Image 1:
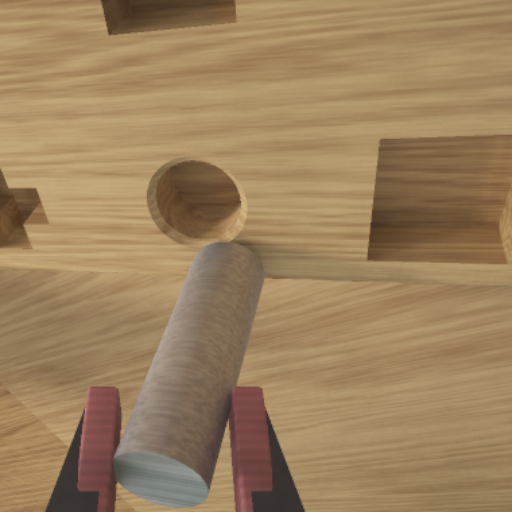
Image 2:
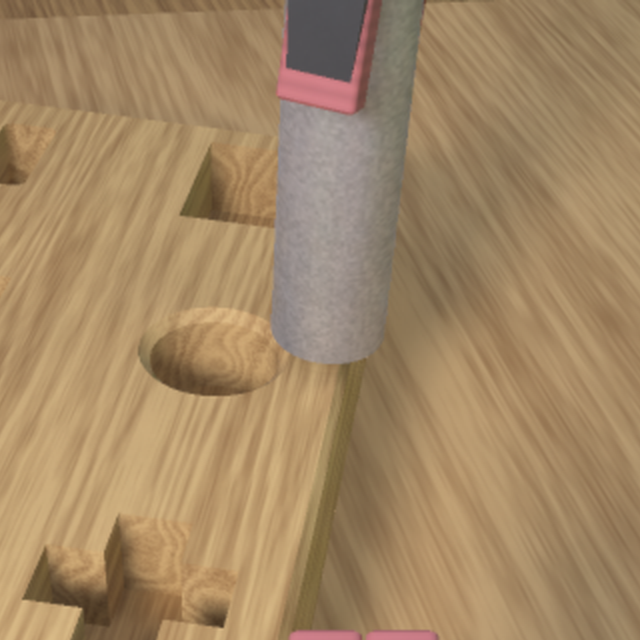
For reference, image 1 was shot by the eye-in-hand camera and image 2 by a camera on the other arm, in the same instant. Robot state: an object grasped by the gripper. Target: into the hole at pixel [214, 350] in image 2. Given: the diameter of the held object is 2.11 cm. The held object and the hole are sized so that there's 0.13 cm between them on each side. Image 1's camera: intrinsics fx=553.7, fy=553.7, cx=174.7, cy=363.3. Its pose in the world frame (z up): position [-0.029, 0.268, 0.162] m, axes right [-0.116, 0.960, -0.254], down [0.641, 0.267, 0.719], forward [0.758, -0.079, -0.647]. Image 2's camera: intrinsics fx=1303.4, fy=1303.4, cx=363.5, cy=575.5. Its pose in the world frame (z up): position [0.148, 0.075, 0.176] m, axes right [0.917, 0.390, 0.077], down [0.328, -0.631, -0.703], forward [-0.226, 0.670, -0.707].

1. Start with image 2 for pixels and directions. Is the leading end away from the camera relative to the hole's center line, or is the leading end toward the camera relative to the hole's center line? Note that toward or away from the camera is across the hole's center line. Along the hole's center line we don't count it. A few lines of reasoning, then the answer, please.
Image 2: leading end at [327, 329], hole at [214, 350]
Image 1: leading end at [228, 272], hole at [196, 205]
Let g be the gap along the axis, d the offset away from image 2's camera, and s the offset to the right in image 2
s ≈ 20.7 mm
In image 2 it looks 4.1 mm out along the axis: 0.81 g + 0.58 d - 0.03 s = 4.1
In image 1 it looks 13.1 mm out along the axis: 0.56 g - 0.49 d + 0.66 s = 13.1
Solving: g = 2.8 mm, d = 4.3 mm
=> away
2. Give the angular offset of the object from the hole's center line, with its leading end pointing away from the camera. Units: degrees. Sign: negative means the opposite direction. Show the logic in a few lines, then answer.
Leading end at [327, 329]
30 mm back along its center line: [339, 182]
If it were straight, that would be at [338, 181]
The difference has a component of 1.5 px toward the camera
At about 2.95 px/mm, that's 1.5 / 2.95 = 0.5 mm
Its back end leans asin(0.5 / 30) = 1° that way, so its leading end points away from the camera
=> 1
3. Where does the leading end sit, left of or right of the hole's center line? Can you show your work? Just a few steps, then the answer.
Leading end at [327, 329], hole at [214, 350]
Gap along the axis ≈ 2.7 mm
Pushed straight in, it lands at [326, 341]
Its miss has a component of 112.2 px right
Scale that way ≈ 5.42 px/mm
Offset = 112.2 / 5.42 = 20.7 mm
=> right
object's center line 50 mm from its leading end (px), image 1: [183, 408]
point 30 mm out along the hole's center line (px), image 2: [213, 201]
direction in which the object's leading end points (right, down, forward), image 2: [-0.09, 0.69, 0.72]
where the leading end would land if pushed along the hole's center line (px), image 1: [229, 266]
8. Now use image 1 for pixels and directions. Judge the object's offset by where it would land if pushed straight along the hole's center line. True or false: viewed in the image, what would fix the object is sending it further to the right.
False
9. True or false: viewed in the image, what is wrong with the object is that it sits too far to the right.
True
